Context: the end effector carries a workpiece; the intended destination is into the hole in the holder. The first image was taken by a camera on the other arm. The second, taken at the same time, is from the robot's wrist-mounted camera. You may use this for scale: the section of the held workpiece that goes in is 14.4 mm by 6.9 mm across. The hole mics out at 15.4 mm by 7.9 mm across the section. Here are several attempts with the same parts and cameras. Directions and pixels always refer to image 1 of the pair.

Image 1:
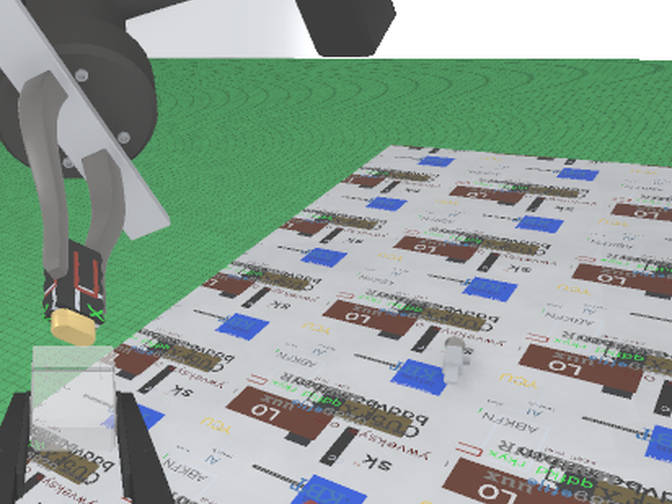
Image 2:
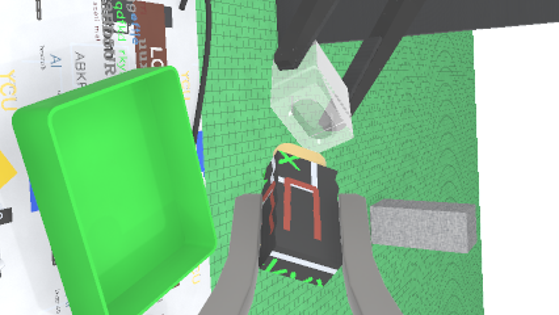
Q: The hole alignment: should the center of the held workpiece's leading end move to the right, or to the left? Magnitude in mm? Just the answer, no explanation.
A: 0.0 mm
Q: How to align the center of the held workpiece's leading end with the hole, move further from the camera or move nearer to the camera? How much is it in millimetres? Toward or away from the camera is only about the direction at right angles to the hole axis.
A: Nearer, 4.2 mm
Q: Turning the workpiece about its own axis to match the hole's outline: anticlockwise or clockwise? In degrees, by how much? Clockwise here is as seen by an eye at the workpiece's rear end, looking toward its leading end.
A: Clockwise, 34°
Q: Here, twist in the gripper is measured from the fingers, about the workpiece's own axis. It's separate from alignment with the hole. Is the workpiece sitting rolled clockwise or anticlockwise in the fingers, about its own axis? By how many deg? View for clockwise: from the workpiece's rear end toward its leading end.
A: Clockwise, 26°

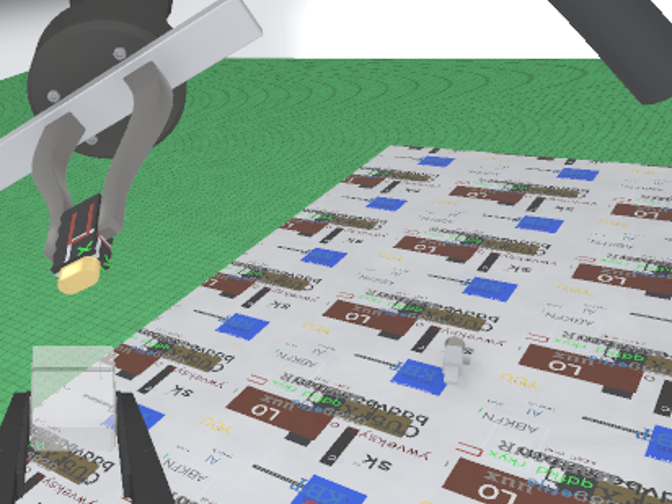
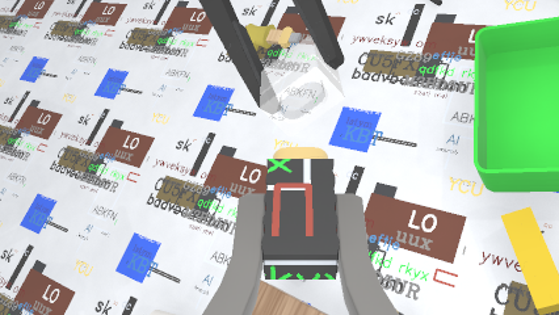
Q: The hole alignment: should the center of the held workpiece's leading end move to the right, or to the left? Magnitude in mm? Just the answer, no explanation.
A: Left, 1.4 mm
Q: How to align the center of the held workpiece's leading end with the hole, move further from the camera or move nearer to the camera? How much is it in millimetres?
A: Further, 1.5 mm
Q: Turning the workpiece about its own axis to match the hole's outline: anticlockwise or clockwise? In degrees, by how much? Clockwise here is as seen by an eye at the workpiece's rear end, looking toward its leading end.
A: Anticlockwise, 39°
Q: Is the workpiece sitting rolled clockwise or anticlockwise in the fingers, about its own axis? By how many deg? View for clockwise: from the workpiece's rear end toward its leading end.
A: 0°

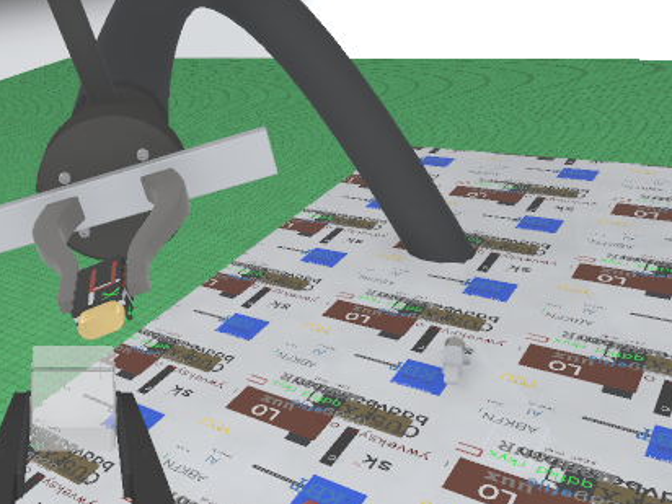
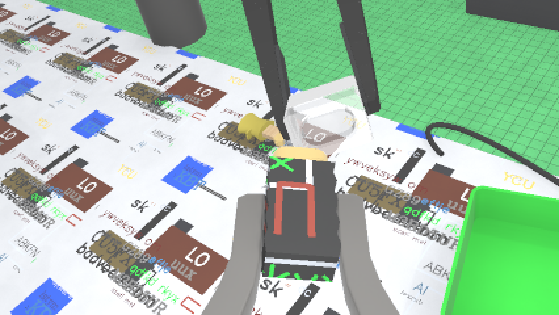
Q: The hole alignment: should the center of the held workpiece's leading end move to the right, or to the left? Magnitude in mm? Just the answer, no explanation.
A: Left, 8.0 mm
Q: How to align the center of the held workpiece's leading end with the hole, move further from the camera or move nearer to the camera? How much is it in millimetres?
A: Nearer, 0.8 mm
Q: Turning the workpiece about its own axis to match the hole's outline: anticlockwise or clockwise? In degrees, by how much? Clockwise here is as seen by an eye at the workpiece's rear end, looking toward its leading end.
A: Anticlockwise, 27°
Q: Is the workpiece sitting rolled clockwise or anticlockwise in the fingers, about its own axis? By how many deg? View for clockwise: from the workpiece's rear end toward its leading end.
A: Clockwise, 7°

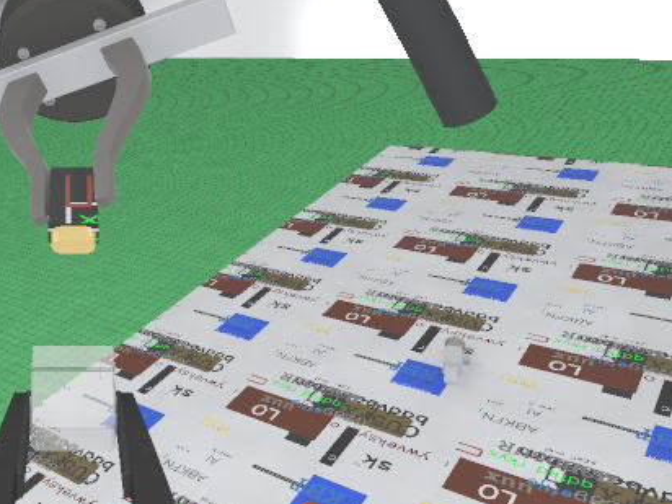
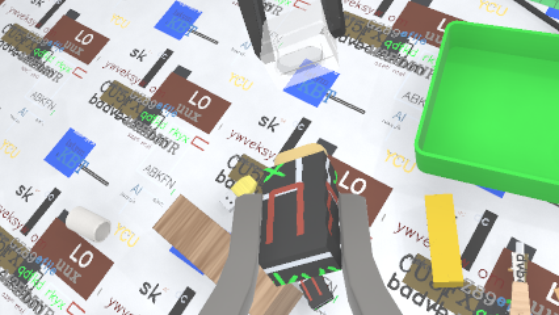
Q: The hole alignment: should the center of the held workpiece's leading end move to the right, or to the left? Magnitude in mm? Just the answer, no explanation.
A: 0.0 mm
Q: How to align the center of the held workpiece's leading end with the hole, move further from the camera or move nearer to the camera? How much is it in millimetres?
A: Further, 0.1 mm
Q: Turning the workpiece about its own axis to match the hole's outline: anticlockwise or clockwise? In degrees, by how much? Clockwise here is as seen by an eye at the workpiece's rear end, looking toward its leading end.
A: 0°
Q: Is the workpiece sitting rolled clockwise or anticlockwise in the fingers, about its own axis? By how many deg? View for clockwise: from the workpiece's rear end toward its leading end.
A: Anticlockwise, 24°

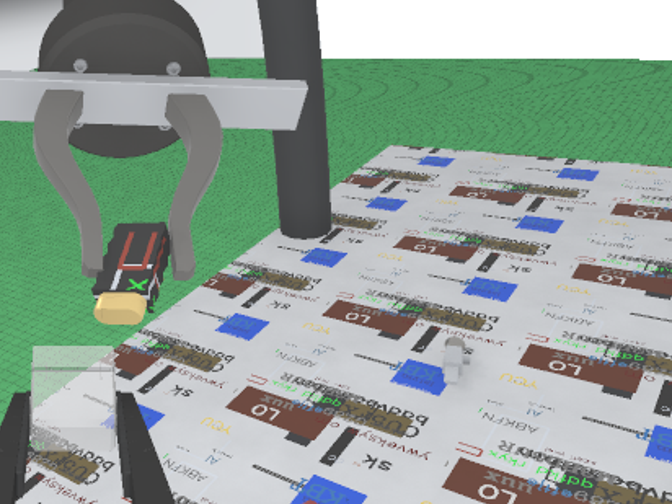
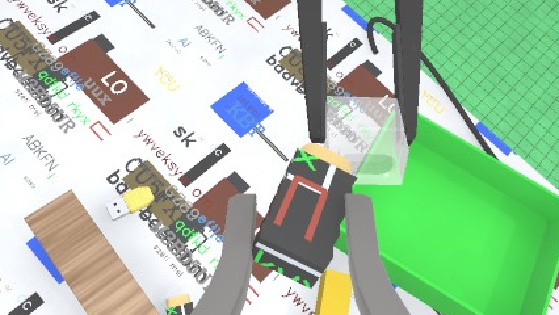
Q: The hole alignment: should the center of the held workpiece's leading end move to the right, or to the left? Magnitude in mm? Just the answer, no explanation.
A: Left, 12.5 mm
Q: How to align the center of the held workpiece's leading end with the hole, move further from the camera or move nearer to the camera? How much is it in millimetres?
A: Further, 9.4 mm
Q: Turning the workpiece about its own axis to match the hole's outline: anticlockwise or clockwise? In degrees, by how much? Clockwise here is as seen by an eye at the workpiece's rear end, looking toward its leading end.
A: Anticlockwise, 18°
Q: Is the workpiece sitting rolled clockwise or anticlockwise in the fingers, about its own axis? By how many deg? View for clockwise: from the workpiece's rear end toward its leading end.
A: Clockwise, 20°

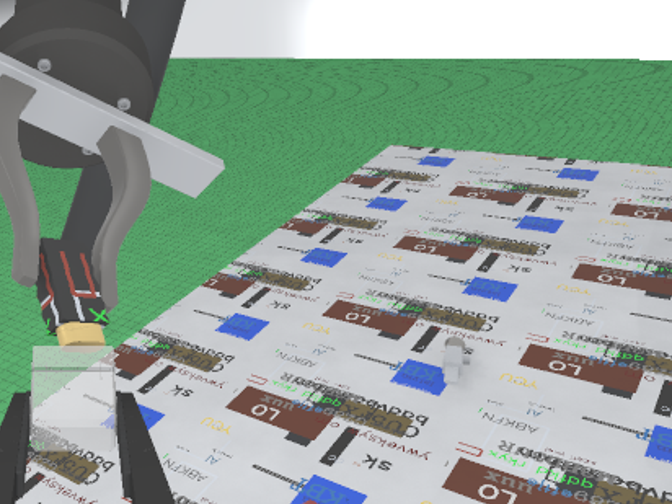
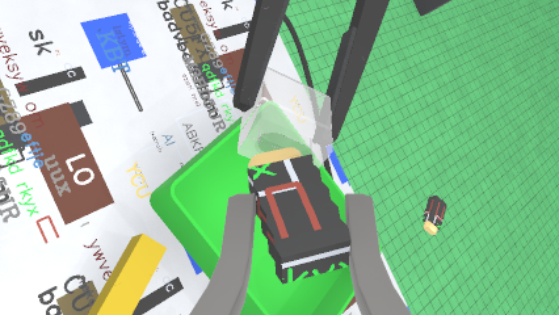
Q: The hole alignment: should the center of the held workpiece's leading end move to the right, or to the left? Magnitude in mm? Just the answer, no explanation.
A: Left, 2.9 mm
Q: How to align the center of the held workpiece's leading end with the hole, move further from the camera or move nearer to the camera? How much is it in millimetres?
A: Nearer, 0.1 mm
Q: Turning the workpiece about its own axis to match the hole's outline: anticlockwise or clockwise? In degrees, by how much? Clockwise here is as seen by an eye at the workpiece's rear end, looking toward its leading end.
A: Clockwise, 30°
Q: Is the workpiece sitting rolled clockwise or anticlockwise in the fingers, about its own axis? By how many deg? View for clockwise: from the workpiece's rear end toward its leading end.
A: 0°
